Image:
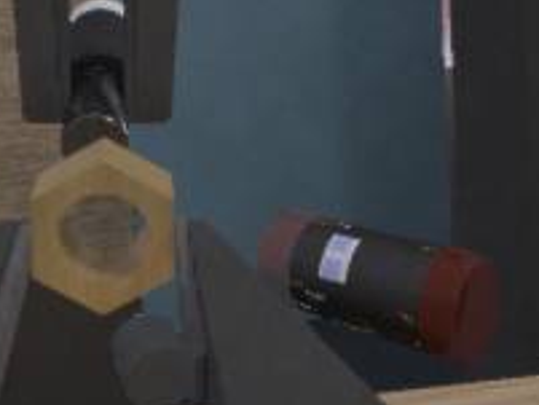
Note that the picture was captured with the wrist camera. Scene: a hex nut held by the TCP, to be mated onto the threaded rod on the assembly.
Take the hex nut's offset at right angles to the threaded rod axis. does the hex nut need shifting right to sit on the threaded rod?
no
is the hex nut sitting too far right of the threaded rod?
yes
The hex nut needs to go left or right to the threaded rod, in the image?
Left
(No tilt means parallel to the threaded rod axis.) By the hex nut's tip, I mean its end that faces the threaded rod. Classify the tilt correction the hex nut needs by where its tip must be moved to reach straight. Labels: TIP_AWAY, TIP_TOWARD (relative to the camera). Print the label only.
TIP_TOWARD
